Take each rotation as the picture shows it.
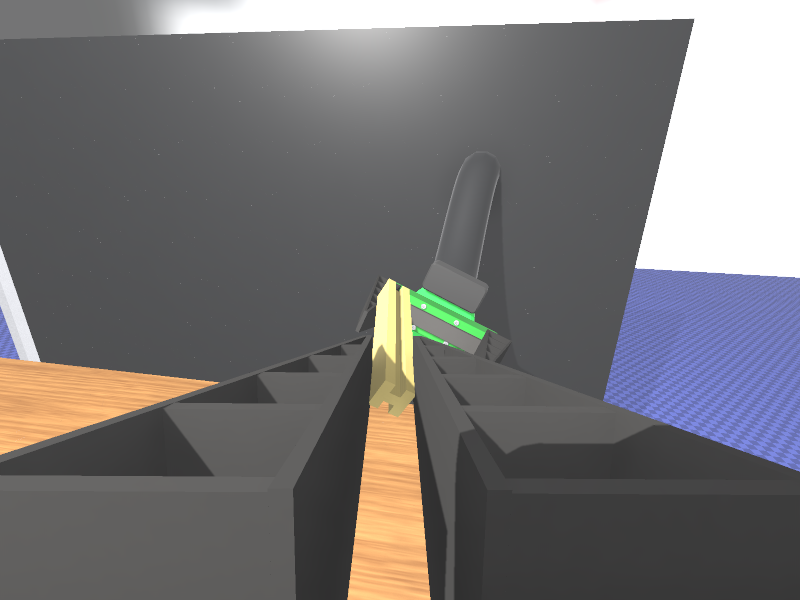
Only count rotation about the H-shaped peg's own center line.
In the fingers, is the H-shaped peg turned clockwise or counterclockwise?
Clockwise
